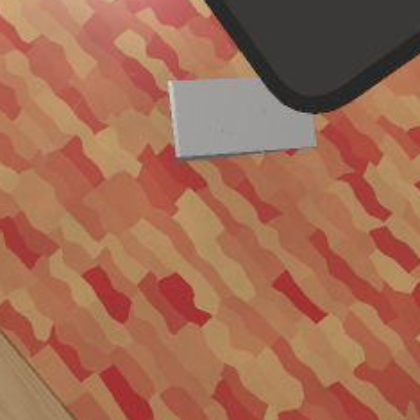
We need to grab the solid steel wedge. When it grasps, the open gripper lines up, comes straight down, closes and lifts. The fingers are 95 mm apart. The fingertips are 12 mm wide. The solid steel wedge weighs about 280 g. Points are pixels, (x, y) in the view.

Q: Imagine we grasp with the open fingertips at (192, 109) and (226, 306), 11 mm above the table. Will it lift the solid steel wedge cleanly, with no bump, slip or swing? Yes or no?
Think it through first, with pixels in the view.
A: Way in: a finger hits the solid steel wedge at (181, 104).
Answer: No
